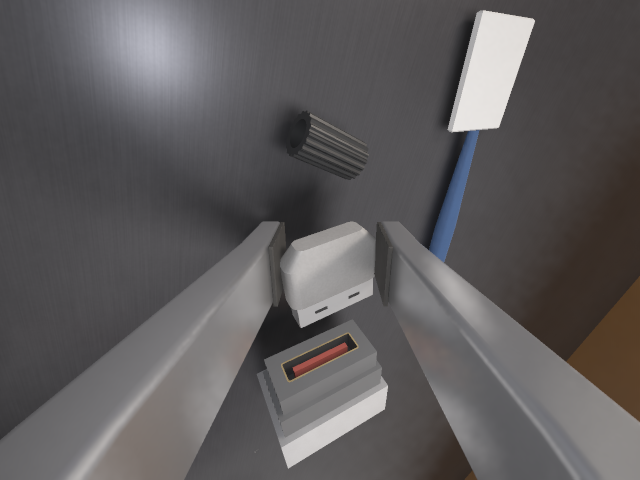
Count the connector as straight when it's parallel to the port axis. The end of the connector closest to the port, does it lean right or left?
It leans right.

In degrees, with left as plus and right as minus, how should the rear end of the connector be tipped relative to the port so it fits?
-2°

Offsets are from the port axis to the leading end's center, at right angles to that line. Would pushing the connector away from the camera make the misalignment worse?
Yes

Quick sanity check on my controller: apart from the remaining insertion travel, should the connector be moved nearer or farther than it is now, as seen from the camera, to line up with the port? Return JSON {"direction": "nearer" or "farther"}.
{"direction": "nearer"}

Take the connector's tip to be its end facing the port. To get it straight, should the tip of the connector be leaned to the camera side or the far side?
Lean it 2° to the far side.

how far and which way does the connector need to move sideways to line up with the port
6.9 mm left

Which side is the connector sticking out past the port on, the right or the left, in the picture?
right

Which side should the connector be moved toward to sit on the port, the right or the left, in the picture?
left

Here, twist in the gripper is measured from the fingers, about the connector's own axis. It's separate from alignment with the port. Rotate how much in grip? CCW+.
-29°
